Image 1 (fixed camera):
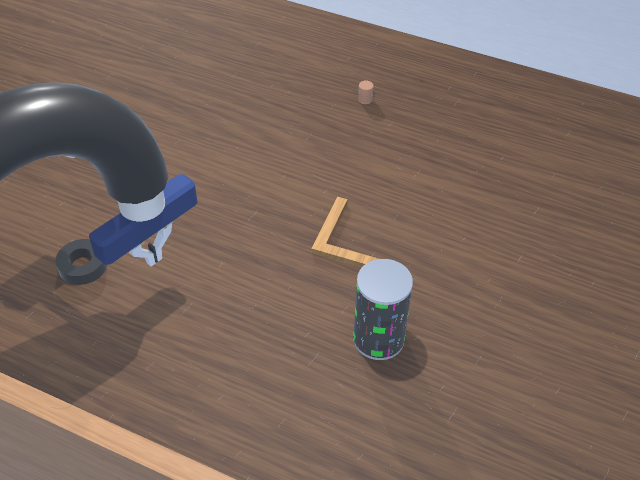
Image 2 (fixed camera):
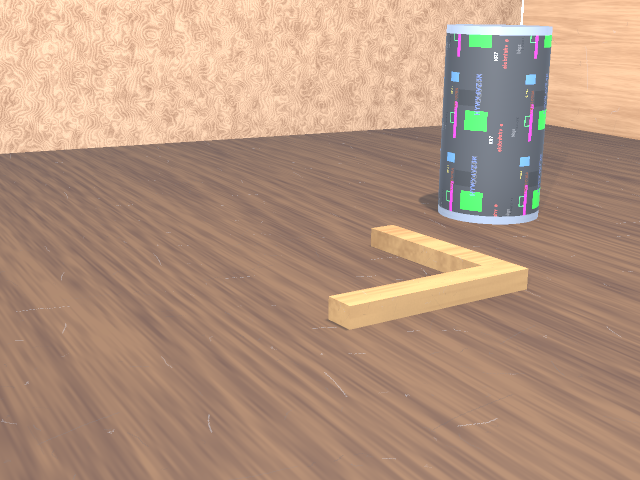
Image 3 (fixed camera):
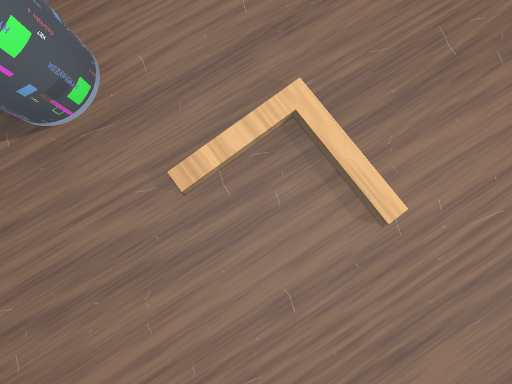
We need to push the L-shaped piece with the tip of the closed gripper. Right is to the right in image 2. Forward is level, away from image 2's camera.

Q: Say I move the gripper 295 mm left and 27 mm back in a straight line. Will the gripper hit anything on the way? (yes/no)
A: no
